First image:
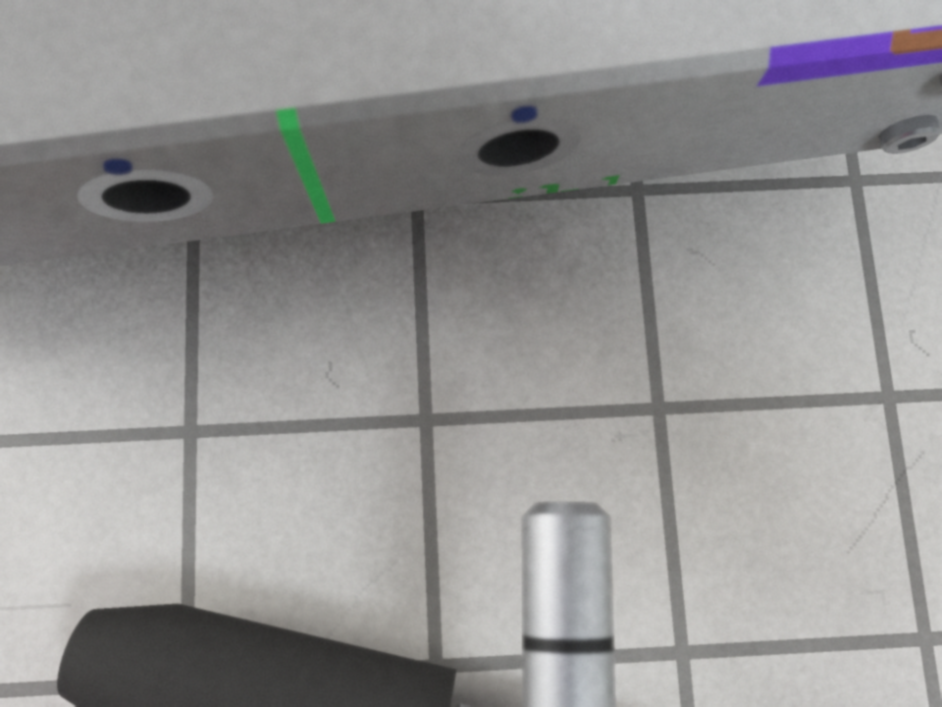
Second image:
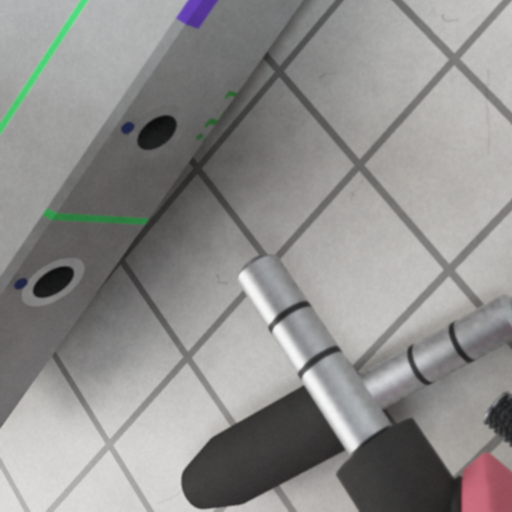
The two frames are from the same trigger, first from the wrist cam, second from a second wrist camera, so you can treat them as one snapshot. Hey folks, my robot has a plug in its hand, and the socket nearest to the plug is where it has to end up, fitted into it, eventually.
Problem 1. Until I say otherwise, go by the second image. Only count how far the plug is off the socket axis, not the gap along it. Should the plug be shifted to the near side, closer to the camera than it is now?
No

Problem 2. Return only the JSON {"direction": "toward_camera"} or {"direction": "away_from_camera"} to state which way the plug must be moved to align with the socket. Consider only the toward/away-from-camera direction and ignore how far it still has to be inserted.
{"direction": "away_from_camera"}

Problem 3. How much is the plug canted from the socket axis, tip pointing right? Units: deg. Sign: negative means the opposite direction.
+8

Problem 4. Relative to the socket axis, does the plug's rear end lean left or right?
Left

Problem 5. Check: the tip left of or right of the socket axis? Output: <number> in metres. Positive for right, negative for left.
-0.002

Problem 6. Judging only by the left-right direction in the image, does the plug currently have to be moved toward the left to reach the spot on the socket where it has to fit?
No

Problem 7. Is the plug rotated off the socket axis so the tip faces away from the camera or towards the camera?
Towards

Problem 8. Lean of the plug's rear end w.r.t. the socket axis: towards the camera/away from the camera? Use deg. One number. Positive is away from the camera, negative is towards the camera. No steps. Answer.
+3

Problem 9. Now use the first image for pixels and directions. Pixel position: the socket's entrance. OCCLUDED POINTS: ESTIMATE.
[518, 148]

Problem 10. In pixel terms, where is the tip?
[565, 503]

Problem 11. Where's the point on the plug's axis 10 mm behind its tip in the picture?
[567, 649]

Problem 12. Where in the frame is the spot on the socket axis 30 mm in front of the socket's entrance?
[580, 516]

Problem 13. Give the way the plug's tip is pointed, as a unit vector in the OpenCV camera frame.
[0.01, -0.98, 0.22]

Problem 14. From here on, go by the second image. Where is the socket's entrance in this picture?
[157, 132]

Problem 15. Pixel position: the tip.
[255, 264]

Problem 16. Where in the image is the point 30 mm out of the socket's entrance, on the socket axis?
[277, 262]

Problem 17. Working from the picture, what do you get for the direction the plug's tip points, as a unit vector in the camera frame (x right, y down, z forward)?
[-0.59, -0.73, 0.34]

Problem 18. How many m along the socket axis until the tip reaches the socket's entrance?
0.029 m

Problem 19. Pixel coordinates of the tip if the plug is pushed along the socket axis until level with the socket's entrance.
[138, 136]

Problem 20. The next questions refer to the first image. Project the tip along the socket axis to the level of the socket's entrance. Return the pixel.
[504, 134]
